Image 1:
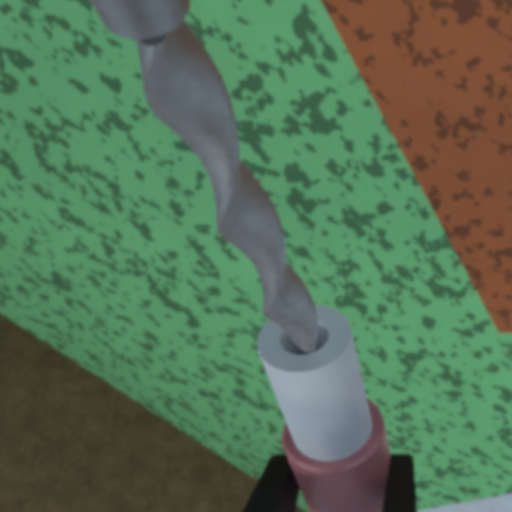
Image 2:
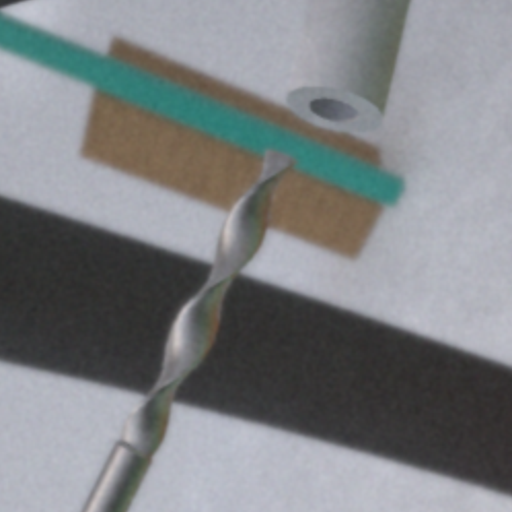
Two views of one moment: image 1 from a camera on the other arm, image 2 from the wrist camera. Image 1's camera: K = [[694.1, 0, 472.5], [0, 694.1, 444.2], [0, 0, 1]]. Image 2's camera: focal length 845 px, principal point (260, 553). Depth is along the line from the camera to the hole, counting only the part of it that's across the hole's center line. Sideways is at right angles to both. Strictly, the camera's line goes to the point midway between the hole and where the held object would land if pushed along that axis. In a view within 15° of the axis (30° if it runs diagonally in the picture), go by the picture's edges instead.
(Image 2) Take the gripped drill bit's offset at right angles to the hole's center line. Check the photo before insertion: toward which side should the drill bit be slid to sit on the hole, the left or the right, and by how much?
The right, 4.3 mm
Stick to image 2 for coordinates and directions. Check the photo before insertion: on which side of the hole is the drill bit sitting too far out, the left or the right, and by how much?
The left, 4.3 mm
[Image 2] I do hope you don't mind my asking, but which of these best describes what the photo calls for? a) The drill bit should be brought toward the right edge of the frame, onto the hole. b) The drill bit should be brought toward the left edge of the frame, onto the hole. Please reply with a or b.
a
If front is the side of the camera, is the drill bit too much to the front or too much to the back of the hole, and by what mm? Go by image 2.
Too much to the back, 2.0 mm.
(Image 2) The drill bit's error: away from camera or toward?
Away from the camera.
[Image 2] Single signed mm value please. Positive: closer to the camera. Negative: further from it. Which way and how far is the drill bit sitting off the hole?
-2.0
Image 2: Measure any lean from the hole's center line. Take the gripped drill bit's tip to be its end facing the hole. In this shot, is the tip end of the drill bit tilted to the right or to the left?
It's tilted to the right.
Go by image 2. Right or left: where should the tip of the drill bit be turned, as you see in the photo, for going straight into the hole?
left
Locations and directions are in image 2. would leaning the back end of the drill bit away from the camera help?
no
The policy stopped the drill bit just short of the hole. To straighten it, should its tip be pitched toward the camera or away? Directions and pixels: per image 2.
Its tip should be pitched away from the camera.
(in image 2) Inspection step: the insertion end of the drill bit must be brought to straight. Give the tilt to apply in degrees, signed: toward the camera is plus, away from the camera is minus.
-3°
